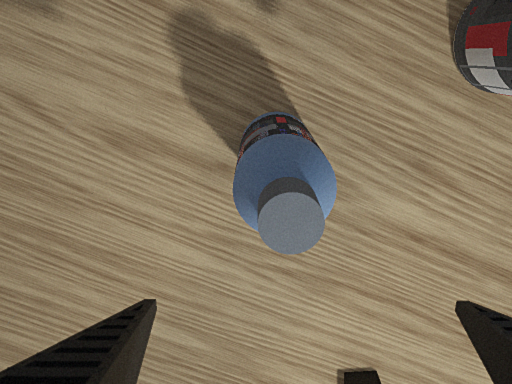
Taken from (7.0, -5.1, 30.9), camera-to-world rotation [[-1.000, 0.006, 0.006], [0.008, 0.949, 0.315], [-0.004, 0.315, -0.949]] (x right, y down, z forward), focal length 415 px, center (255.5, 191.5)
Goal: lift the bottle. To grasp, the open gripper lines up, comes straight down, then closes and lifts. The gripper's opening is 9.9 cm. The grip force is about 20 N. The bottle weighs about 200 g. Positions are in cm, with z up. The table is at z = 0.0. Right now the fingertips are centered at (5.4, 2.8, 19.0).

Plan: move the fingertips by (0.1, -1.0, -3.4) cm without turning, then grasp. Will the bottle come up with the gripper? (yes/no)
no

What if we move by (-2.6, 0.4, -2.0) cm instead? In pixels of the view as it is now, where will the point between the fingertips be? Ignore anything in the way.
(368, 282)

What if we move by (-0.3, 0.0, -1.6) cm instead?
(309, 279)
